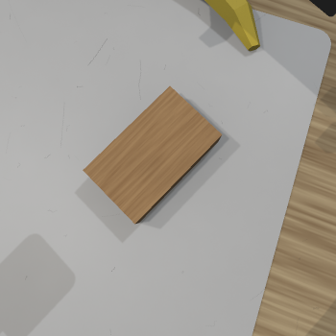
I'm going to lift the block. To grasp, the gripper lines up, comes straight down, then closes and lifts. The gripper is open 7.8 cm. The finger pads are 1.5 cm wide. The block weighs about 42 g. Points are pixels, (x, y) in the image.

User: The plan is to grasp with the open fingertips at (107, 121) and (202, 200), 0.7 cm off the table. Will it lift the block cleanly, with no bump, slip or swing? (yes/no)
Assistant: yes
